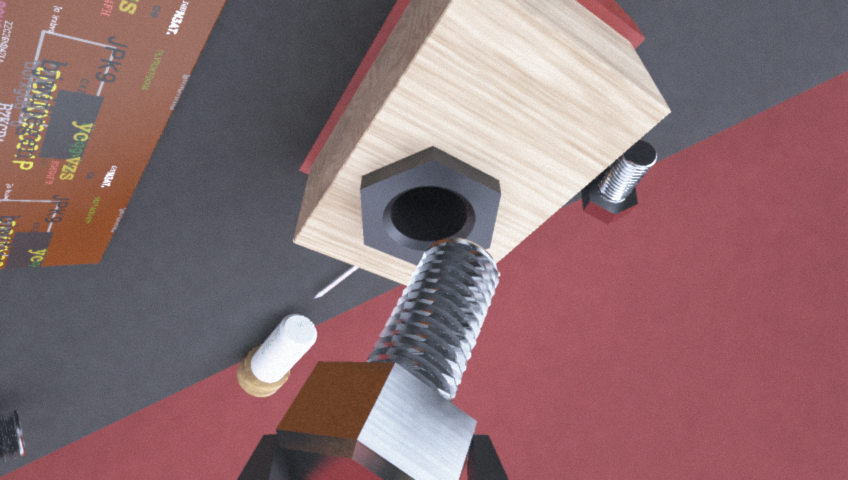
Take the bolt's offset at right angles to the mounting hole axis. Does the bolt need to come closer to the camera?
Yes.

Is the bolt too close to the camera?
No.

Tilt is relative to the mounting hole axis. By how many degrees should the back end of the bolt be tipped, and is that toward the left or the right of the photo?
21°, toward the right.

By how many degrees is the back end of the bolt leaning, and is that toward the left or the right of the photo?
21°, toward the left.

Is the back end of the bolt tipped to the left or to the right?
left

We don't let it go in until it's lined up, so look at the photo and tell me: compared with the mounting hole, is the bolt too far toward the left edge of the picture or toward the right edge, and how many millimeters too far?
Toward the right edge, 8 mm

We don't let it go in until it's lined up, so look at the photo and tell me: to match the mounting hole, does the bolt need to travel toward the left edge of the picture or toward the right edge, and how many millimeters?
Toward the left edge, 8 mm

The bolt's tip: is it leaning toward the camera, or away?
away

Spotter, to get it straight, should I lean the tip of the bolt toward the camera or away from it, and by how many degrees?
Toward the camera, 6°

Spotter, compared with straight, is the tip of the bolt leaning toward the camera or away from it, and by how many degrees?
Away from the camera, 6°
